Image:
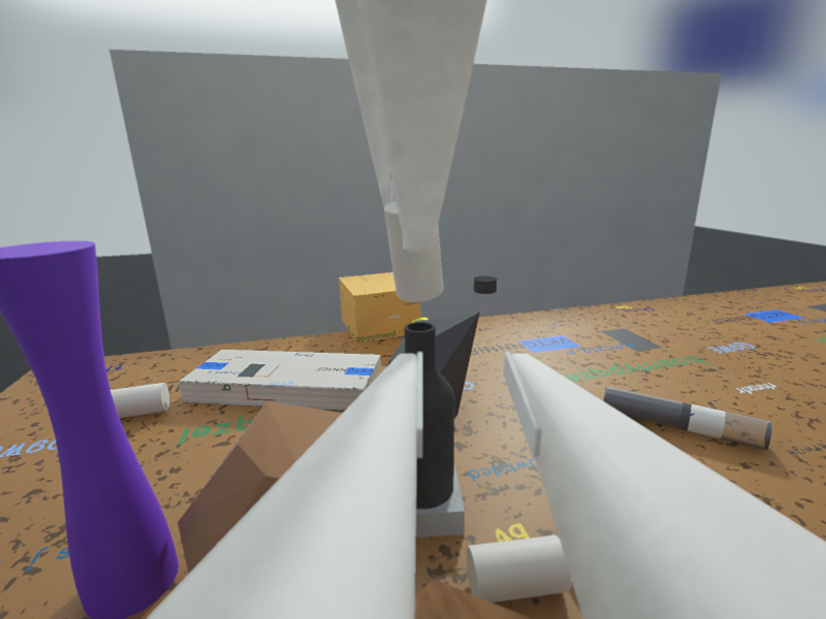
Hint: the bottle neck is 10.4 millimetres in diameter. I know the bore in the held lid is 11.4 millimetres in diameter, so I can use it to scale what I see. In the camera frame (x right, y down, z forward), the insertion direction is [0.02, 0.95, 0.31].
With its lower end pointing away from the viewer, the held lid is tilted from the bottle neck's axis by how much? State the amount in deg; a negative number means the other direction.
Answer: 11

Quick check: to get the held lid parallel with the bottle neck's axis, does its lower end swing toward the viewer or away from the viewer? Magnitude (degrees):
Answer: toward, 11 deg

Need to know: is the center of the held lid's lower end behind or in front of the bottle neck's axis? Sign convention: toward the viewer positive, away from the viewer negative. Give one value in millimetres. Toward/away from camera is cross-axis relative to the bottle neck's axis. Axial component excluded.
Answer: 0.0
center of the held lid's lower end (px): (419, 291)
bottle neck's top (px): (419, 326)
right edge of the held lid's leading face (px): (443, 289)
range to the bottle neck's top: 14.7 cm
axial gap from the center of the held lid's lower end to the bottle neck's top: 12.2 mm
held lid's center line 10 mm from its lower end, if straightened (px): (419, 260)
